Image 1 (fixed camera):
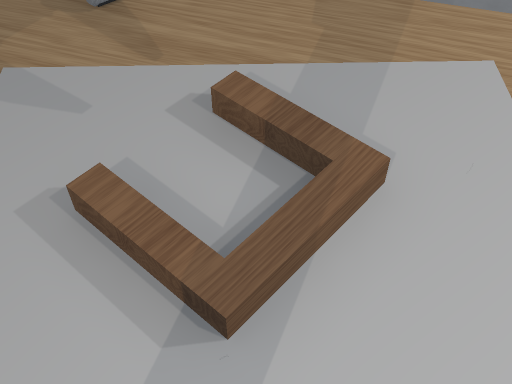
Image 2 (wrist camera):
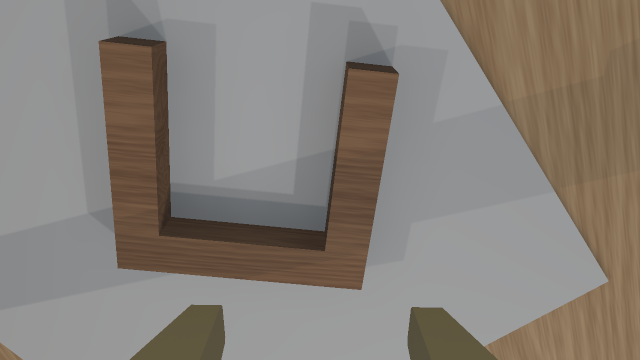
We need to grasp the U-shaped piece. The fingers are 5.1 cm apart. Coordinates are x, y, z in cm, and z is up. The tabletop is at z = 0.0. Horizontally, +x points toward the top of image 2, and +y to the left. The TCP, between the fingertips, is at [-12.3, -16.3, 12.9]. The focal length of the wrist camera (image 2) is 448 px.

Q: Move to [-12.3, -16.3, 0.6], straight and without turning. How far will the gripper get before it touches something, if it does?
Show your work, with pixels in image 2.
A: Path of the gripper's tip: [316, 322] to [318, 162]
Height above the table: 12.9 cm to 0.6 cm
After 10.7 cm, a finger hits the U-shaped piece at [370, 164].
Answer: About 10.7 cm

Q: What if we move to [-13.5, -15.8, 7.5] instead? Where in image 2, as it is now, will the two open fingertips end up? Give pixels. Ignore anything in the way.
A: [241, 251] and [370, 253]

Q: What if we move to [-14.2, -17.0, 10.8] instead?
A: [263, 324] and [416, 326]

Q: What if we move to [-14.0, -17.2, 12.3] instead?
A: [261, 354] and [430, 356]

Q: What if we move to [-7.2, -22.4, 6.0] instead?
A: [415, 85] and [552, 86]

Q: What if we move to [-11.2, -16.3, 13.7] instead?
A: [213, 309] and [418, 311]
